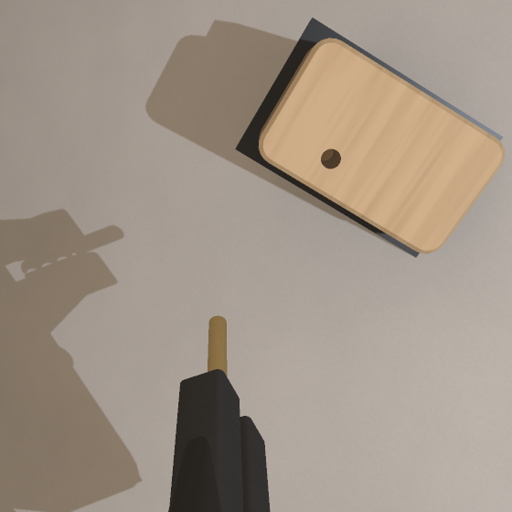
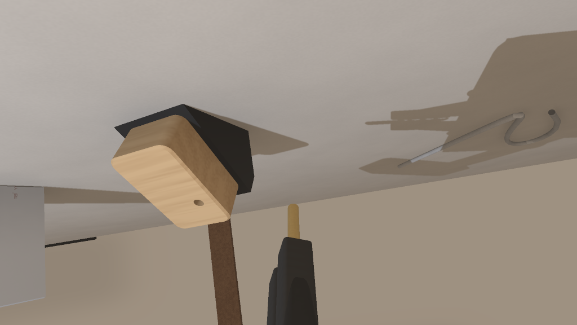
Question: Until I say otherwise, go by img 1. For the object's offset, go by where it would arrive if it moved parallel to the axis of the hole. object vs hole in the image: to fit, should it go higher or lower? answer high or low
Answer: high
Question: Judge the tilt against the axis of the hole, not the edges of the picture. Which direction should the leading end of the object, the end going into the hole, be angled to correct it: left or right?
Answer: right
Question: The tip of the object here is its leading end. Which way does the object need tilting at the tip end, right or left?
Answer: Right
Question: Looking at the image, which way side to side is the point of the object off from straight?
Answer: Left
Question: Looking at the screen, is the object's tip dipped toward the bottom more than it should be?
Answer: No
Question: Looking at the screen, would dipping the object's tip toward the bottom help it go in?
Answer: Yes
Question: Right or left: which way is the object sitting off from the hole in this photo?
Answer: left
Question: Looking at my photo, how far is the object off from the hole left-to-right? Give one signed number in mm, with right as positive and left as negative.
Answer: -22 mm
